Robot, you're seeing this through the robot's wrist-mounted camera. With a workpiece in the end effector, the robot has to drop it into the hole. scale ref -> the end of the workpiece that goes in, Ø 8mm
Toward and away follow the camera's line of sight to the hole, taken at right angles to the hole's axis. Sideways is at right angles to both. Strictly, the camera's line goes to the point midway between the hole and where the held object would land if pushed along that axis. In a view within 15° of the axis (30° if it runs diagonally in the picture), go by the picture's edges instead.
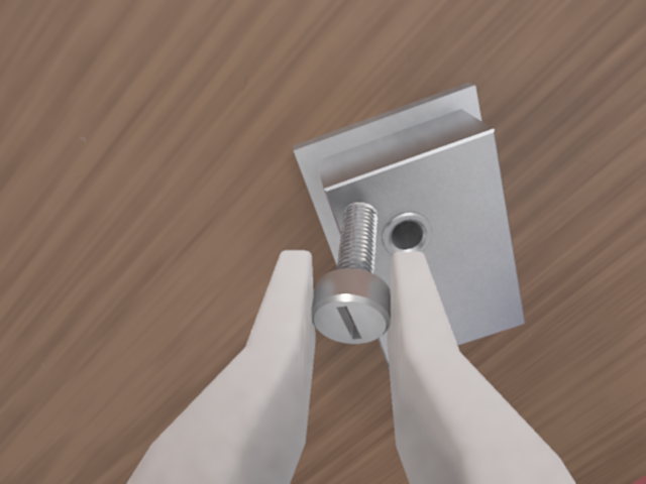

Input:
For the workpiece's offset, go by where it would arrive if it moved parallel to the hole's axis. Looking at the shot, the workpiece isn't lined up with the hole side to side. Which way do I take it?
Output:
Right
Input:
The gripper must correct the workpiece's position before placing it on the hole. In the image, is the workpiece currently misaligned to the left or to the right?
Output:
To the left
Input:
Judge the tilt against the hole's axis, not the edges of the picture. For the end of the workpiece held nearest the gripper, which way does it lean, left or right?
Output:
left
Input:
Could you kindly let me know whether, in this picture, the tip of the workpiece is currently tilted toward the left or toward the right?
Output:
The tip is tilted toward the right.
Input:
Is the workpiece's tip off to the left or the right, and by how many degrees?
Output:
The right, 19°
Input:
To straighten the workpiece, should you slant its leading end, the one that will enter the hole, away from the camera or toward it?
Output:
away
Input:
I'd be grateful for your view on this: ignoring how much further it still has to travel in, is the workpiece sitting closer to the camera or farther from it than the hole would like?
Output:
closer
